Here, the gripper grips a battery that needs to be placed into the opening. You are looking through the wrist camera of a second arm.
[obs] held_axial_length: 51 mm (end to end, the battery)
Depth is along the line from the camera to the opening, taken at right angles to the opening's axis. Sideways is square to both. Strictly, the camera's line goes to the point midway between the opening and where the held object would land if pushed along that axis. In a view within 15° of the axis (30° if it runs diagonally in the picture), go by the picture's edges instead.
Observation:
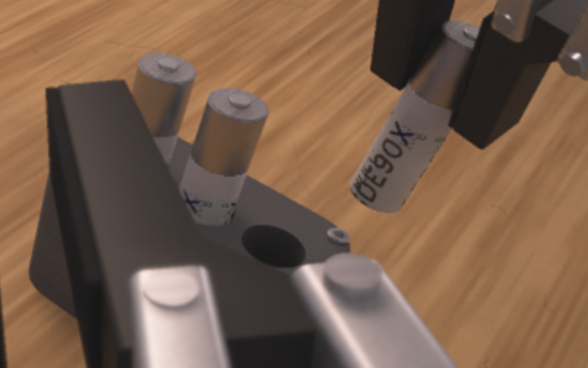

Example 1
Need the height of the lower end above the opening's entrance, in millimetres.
0.7
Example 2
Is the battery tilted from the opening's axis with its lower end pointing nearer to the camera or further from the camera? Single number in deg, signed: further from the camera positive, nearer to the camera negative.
0
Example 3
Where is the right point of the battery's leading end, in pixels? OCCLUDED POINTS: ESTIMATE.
[401, 207]
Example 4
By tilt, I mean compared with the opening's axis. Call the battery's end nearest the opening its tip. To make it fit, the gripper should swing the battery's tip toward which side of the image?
Right
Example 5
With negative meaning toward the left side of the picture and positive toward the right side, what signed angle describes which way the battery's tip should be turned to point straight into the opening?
+5°
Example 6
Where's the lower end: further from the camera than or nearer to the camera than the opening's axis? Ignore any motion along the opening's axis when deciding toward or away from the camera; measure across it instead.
Further
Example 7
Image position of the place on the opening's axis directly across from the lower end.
[274, 243]
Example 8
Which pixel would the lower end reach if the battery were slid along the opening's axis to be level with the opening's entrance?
[374, 197]
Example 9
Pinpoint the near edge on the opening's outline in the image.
[264, 263]
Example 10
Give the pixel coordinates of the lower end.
[375, 195]
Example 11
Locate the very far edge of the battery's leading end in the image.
[380, 182]
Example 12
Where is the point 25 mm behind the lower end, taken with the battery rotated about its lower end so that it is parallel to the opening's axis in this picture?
[412, 117]
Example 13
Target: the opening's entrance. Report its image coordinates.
[273, 245]
